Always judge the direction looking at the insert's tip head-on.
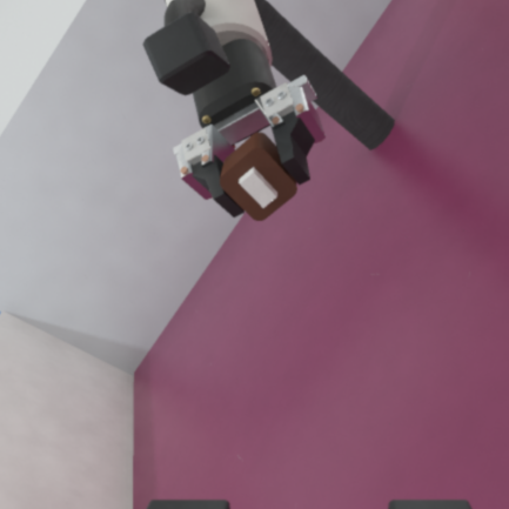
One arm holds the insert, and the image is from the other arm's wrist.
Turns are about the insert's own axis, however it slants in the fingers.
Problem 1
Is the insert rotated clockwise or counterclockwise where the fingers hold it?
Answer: counterclockwise

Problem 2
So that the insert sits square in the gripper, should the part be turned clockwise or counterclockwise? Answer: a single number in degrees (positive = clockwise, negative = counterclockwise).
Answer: 12
